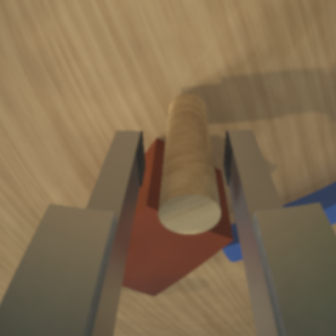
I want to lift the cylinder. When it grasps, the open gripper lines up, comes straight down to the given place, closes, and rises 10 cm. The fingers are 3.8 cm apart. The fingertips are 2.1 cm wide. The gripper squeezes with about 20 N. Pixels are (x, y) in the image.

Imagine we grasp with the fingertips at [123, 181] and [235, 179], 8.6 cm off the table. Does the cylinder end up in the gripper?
No.
